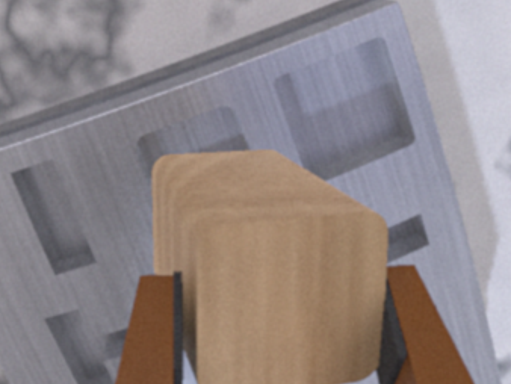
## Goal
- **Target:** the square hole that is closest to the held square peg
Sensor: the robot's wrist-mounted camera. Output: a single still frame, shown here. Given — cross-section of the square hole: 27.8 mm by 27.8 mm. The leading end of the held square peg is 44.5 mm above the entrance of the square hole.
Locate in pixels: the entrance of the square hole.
(200, 168)

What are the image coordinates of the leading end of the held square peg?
(219, 217)

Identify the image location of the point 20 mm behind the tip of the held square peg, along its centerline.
(243, 247)

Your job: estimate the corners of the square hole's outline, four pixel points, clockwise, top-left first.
(131, 139), (233, 101), (267, 196), (168, 232)

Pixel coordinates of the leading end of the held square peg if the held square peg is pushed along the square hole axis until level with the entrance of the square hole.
(202, 156)

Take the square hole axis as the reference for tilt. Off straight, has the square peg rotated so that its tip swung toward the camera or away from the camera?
Away from the camera

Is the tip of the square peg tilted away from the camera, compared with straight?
Yes

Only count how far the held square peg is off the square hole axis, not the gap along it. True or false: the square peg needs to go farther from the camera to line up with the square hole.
True

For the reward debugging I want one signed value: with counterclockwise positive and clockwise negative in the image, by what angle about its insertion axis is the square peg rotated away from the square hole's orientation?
-20°

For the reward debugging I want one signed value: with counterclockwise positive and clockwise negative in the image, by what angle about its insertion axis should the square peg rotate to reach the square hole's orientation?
20°

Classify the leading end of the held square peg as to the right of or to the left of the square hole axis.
Right

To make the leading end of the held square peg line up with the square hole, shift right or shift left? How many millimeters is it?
1.2 mm left

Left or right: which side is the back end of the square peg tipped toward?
Right

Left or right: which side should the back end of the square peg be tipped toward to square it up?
Left

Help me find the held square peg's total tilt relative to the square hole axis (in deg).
8
